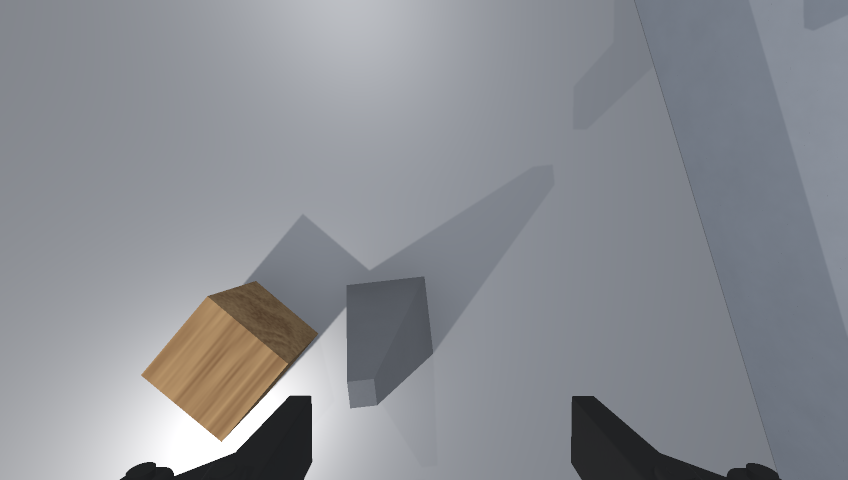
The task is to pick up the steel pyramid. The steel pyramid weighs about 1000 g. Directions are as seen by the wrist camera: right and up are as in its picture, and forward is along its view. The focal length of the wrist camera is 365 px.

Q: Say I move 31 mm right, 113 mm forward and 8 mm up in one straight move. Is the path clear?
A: No.
